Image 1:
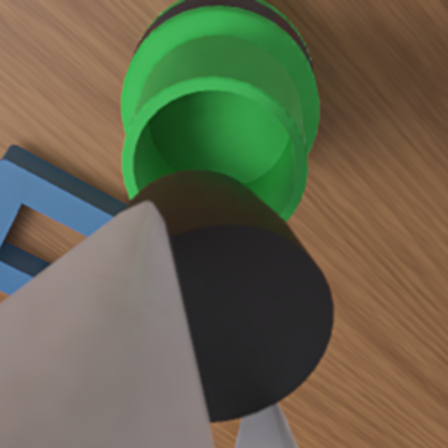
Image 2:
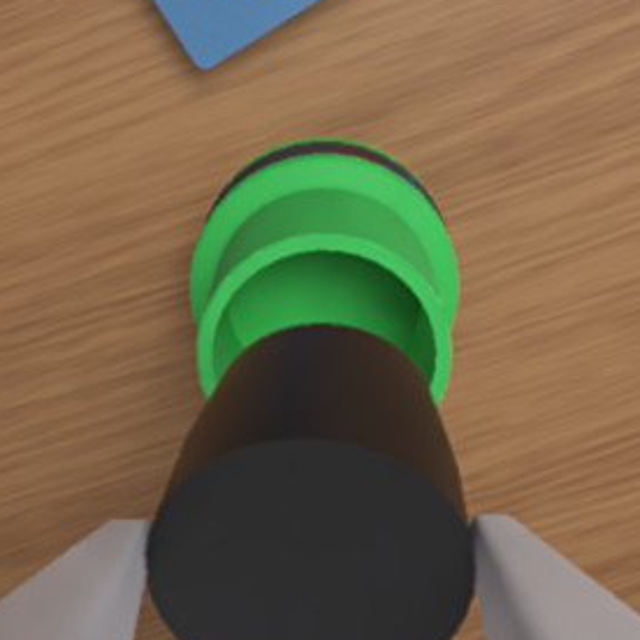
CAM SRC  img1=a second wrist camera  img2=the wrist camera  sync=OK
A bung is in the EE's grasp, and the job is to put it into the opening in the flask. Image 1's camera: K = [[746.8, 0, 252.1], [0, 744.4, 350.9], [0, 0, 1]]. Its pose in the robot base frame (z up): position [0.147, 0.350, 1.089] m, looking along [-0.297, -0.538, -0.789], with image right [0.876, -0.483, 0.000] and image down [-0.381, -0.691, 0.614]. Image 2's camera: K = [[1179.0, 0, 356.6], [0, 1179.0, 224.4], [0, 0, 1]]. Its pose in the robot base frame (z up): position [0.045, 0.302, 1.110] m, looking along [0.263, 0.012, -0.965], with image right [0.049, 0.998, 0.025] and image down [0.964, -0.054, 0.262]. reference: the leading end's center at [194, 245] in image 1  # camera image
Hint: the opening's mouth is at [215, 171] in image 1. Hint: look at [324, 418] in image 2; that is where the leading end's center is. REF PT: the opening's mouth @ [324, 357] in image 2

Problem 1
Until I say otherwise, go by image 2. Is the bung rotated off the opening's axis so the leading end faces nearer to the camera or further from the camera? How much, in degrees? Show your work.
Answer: Leading end at [324, 418]
20 mm back along its center line: [314, 527]
If it were straight, that would be at [324, 496]
The difference has a component of 32.1 px further from the camera
At about 8.39 px/mm, that's 32.1 / 8.39 = 3.8 mm
Its rear end leans asin(3.8 / 20) = 11° that way, so its leading end points nearer to the camera
=> Nearer, 11 deg
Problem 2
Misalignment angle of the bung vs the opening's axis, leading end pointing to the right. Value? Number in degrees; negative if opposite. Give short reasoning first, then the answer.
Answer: Leading end at [324, 418]
20 mm back along its center line: [314, 527]
If it were straight, that would be at [324, 496]
The difference has a component of 9.8 px to the left
At about 9.31 px/mm, that's 9.8 / 9.31 = 1.1 mm
Its rear end leans asin(1.1 / 20) = 3° that way, so its leading end points to the right
=> +3
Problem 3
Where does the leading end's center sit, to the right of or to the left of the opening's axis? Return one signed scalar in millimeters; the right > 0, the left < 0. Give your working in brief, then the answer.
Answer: Leading end at [324, 418], opening at [324, 357]
Gap along the axis ≈ 27.4 mm
Pushed straight in, it lands at [324, 339]
Its miss has a component of 0.1 px to the right
Scale that way ≈ 6.85 px/mm
Offset = 0.1 / 6.85 = 0.0 mm
=> 0.0
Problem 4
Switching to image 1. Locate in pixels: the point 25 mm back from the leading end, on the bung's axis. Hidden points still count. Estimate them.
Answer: [217, 324]
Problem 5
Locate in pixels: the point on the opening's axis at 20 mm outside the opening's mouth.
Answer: [210, 218]
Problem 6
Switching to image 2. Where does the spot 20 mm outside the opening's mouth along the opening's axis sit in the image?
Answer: [324, 414]
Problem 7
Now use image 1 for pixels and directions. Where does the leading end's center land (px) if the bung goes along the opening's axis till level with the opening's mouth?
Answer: [202, 177]
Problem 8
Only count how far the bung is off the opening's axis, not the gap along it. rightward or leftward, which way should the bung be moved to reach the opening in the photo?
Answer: rightward
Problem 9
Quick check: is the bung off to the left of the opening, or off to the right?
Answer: It's off to the left.
